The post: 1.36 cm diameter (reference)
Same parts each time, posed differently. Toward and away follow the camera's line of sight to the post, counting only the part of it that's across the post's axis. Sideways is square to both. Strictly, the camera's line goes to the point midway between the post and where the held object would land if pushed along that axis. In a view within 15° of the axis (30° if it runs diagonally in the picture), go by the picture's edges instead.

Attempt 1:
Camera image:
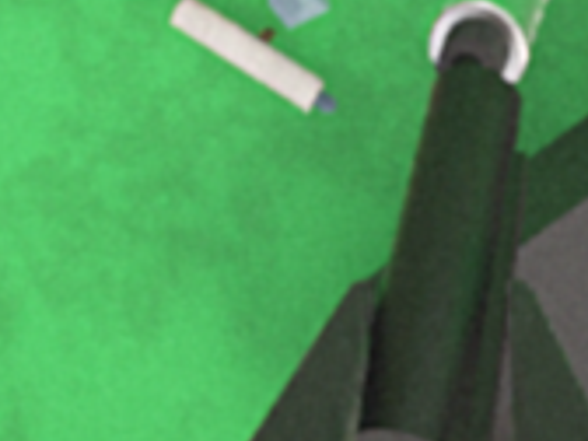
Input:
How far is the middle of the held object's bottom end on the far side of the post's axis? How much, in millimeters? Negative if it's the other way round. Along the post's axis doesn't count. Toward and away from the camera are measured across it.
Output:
-2.9
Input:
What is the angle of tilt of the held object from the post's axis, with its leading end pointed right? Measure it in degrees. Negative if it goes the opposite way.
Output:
-10
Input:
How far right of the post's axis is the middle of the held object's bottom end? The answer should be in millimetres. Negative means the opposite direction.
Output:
3.5
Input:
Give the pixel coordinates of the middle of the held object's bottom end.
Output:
(476, 97)
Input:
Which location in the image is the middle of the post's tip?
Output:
(460, 84)

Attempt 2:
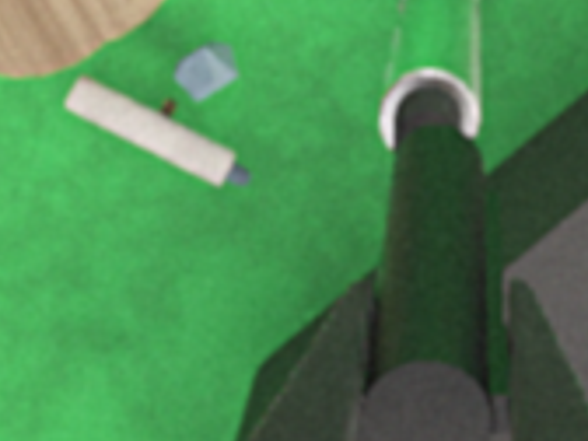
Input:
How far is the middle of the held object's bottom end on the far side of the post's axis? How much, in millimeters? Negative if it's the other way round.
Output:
-0.3
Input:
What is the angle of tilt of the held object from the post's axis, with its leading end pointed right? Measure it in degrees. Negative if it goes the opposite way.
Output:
-1
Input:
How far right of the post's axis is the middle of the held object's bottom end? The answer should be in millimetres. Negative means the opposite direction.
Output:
2.6
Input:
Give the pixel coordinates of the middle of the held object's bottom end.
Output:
(438, 167)
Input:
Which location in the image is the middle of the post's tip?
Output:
(423, 161)

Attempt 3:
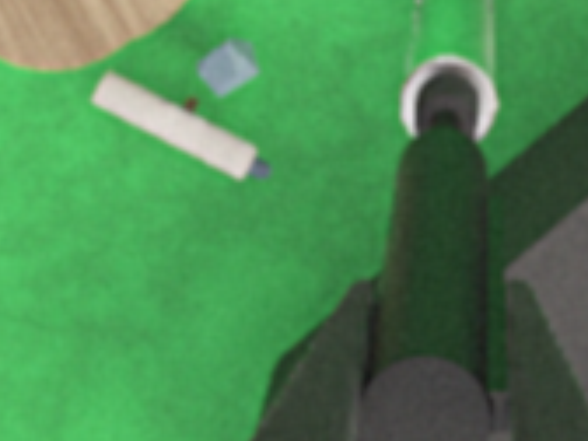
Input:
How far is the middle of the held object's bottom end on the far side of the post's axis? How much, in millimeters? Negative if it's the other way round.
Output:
0.0
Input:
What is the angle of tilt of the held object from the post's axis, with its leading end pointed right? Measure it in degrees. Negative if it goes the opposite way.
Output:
0
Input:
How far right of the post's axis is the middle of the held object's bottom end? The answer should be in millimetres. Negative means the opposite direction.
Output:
0.0
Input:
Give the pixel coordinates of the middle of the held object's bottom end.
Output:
(442, 172)
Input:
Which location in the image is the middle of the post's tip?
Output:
(444, 141)
